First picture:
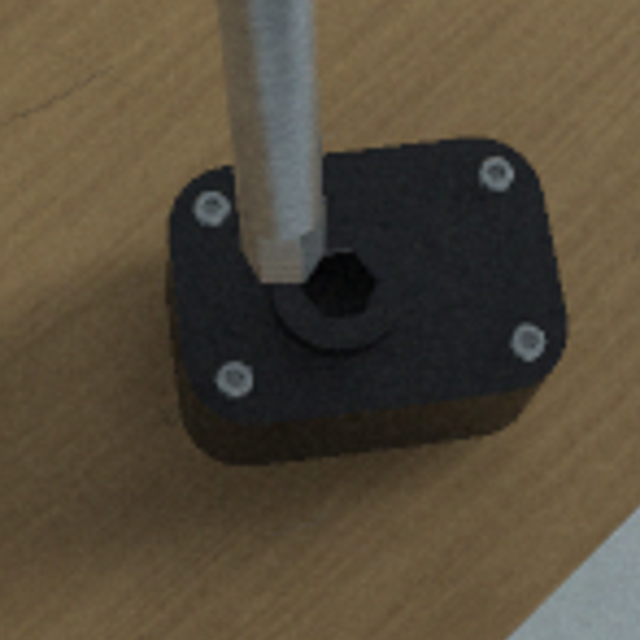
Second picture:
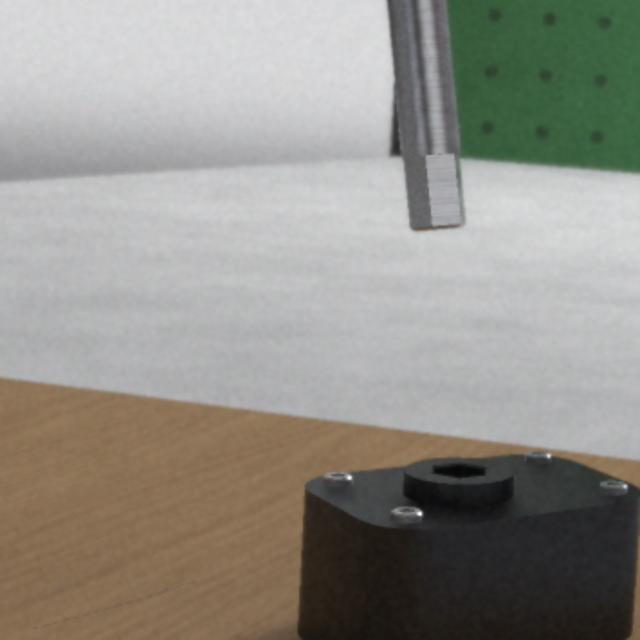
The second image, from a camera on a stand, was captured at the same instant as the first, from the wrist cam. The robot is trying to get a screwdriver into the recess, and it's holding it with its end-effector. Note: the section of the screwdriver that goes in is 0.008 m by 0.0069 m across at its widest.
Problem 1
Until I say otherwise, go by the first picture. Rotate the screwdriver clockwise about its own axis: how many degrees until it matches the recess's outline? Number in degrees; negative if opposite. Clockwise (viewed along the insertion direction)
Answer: -10
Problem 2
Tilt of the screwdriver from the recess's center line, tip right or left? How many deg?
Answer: Right, 8 degrees
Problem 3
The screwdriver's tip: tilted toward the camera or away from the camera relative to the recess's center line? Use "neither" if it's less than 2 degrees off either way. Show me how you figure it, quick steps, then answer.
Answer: Tip at [283, 254]
30 mm back along its center line: [271, 85]
If it were straight, that would be at [307, 137]
The difference has a component of 44.2 px away from the camera
At about 11.01 px/mm, that's 44.2 / 11.01 = 4.0 mm
Its upper end leans asin(4.0 / 30) = 8° that way, so its tip points toward the camera
Answer: Toward
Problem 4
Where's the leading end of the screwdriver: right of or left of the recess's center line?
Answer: Left
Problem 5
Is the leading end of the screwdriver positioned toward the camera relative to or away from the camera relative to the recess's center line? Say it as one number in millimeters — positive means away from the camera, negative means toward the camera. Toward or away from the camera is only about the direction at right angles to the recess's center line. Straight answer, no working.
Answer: -10.9
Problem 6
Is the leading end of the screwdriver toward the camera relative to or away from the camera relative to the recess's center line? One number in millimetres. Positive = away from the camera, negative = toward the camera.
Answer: -10.9
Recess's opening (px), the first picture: [339, 283]
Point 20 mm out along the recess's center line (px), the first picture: [356, 224]
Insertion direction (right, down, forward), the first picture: [0.09, 0.44, 0.90]
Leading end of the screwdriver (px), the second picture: [438, 229]
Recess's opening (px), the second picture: [459, 470]
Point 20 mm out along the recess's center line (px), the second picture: [467, 336]
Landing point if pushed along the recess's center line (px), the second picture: [423, 490]
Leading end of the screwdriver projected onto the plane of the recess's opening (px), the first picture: [261, 357]
